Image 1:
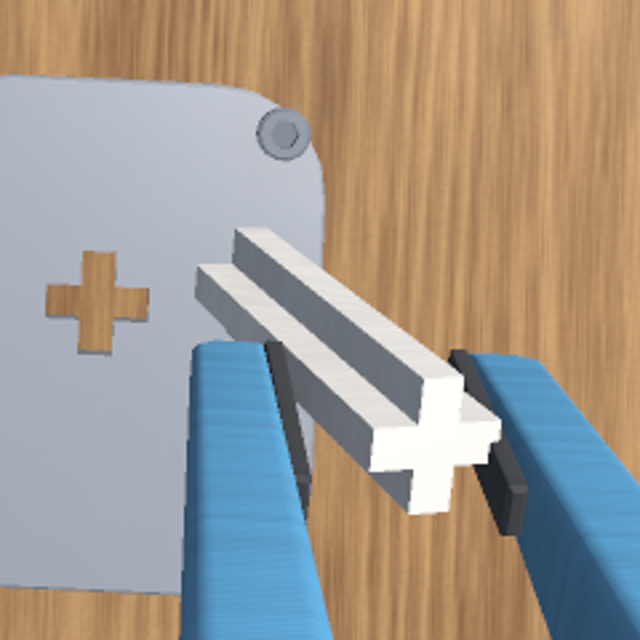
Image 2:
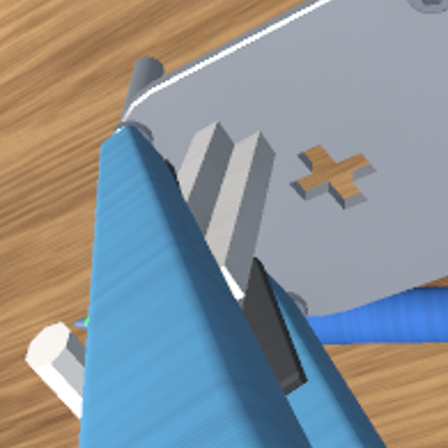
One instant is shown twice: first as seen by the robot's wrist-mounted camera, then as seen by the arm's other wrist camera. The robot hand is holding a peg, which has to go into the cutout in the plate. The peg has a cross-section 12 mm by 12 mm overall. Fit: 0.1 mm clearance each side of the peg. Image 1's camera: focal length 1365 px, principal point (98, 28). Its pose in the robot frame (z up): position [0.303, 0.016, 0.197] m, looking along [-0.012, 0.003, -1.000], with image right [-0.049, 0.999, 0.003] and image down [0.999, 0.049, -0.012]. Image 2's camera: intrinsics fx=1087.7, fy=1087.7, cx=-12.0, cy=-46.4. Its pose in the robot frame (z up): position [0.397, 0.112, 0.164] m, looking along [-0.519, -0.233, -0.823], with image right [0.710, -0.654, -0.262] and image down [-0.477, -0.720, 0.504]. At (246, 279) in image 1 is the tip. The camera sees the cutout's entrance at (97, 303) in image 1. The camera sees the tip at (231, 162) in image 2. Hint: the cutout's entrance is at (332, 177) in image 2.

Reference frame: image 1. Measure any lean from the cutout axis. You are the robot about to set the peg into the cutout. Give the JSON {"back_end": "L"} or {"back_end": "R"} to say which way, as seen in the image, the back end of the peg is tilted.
{"back_end": "R"}
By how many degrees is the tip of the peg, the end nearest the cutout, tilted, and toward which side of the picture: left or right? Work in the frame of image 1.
16° to the left
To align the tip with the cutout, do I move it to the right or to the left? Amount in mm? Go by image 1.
left, 17 mm
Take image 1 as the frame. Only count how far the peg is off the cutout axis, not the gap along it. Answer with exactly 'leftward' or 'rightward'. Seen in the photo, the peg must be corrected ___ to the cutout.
leftward
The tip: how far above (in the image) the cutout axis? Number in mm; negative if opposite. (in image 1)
5
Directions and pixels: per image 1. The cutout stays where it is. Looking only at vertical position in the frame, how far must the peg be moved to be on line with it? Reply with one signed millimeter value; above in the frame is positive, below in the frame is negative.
-5 mm
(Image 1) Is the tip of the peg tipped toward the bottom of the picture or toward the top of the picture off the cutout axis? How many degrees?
up, 10°
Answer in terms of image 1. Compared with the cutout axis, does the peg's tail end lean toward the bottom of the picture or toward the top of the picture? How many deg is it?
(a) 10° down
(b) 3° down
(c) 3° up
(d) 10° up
a
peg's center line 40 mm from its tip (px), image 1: (431, 441)
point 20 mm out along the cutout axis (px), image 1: (97, 339)
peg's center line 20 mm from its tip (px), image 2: (212, 222)
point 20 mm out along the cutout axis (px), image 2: (332, 278)
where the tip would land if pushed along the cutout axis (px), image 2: (236, 116)
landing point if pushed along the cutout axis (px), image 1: (236, 264)
